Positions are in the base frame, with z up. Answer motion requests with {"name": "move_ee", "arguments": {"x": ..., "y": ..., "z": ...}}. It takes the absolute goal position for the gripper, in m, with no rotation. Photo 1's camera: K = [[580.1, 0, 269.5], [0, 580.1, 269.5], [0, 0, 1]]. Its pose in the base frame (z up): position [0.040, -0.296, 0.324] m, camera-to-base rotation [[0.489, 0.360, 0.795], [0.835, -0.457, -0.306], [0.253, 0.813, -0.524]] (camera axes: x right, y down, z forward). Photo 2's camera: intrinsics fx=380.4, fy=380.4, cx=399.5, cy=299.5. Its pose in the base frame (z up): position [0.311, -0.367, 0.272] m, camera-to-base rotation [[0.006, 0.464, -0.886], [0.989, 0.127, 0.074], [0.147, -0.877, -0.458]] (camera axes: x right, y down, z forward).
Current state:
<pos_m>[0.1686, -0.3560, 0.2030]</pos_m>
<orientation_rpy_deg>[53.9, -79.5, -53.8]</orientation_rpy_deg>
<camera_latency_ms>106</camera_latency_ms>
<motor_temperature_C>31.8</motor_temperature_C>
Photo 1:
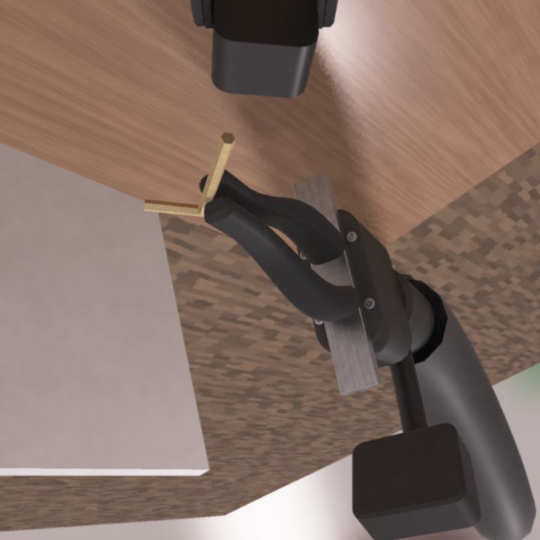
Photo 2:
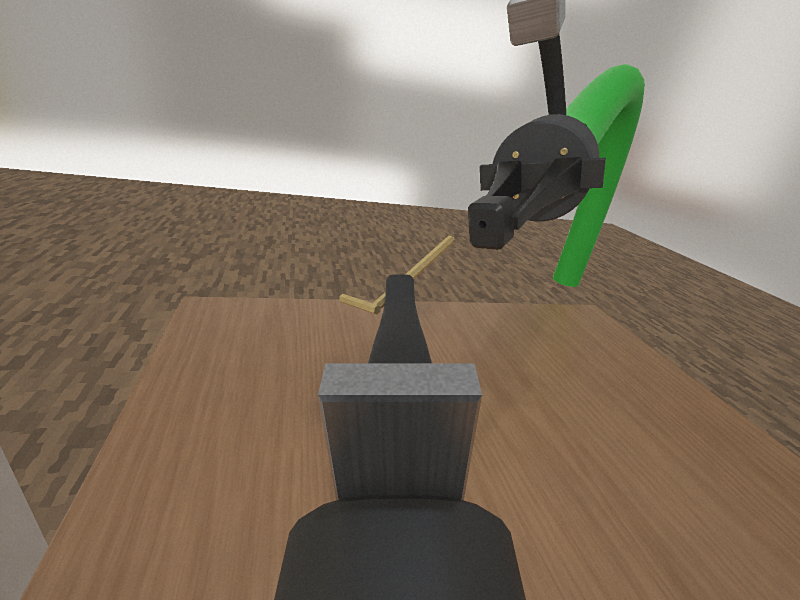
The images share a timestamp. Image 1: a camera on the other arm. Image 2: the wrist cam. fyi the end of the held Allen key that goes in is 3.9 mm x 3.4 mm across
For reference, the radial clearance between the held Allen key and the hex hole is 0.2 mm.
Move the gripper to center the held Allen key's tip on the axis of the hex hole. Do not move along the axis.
{"name": "move_ee", "arguments": {"x": 0.1712, "y": -0.3523, "z": 0.2032}}
